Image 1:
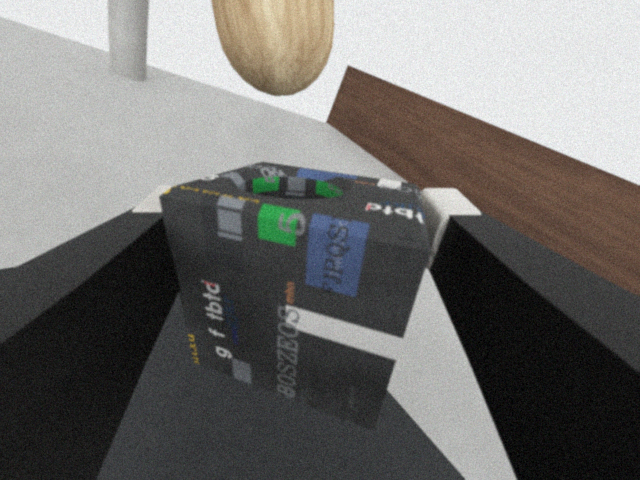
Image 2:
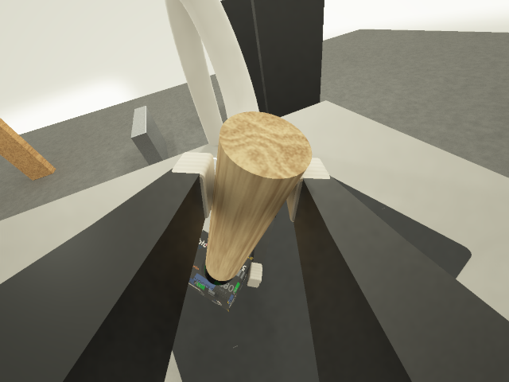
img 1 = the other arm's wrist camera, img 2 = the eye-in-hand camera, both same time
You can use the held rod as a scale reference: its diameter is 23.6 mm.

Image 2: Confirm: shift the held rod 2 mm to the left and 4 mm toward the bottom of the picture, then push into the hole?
No. That move goes the wrong way. Swing the held rod's back end 7 degrees to the left, pivoting on its tip. Shift the held rod 2 mm to the left and 4 mm toward the top of the picture. Then push it straight in.
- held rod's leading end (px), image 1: (283, 95)
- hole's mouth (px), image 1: (292, 180)
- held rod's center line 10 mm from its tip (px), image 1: (277, 39)
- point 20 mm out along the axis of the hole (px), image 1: (295, 85)
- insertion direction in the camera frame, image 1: [-0.08, 0.89, 0.45]
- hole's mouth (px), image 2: (220, 267)
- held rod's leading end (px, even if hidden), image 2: (222, 266)
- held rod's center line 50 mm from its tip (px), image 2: (231, 240)
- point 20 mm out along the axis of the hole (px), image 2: (219, 259)
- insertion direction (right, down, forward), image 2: [-0.10, 0.59, 0.80]
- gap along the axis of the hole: 18 mm
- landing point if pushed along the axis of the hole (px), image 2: (222, 272)
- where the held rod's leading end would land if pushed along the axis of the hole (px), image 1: (282, 176)
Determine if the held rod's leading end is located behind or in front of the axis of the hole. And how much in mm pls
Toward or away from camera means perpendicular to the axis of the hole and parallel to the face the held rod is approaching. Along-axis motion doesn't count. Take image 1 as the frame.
behind, 4 mm
